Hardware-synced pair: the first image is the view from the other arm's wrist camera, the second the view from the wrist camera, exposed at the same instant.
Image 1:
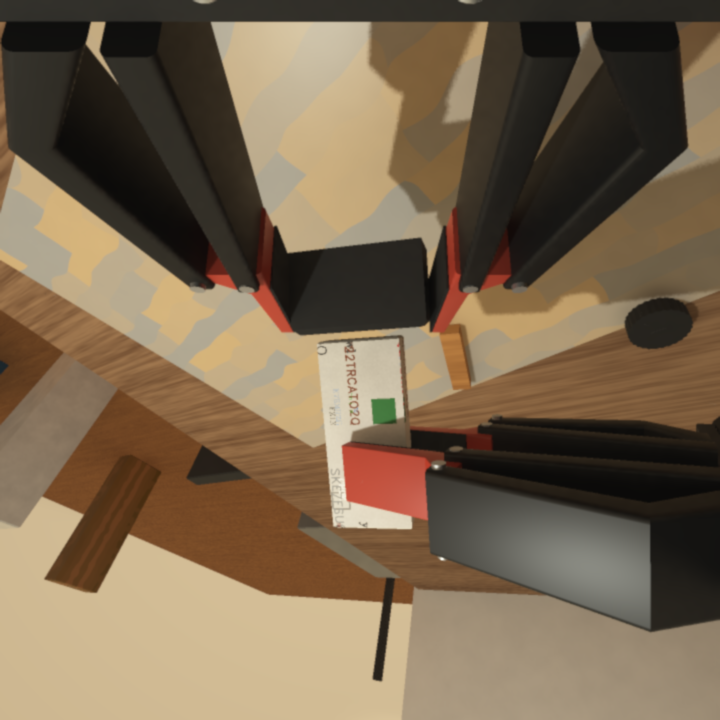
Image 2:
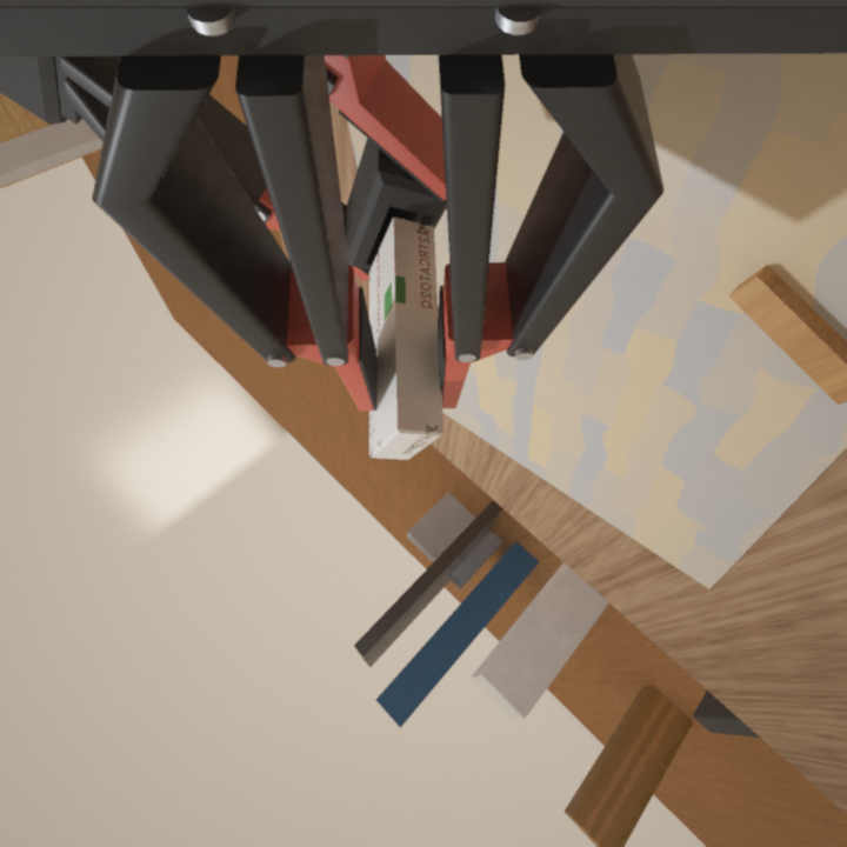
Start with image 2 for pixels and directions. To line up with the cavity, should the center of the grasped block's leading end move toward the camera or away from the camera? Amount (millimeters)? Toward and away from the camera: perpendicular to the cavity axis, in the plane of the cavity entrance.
0 mm

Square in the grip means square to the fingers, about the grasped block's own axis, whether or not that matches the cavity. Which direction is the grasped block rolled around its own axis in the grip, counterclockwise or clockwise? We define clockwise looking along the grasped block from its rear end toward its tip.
clockwise

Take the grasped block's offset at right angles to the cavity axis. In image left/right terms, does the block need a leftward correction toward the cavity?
Yes
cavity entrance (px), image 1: (359, 330)
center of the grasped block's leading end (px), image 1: (361, 338)
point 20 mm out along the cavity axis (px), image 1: (363, 378)
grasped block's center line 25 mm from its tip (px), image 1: (365, 396)
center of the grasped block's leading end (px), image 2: (399, 249)
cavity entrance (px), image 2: (397, 242)
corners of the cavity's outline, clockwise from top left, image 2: (389, 206), (433, 217), (403, 271), (365, 263)
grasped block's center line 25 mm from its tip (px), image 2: (400, 305)
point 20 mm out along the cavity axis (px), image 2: (397, 286)
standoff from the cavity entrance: 3 mm
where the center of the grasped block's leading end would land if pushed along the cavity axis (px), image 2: (399, 242)
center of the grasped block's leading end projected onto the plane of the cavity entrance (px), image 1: (360, 330)
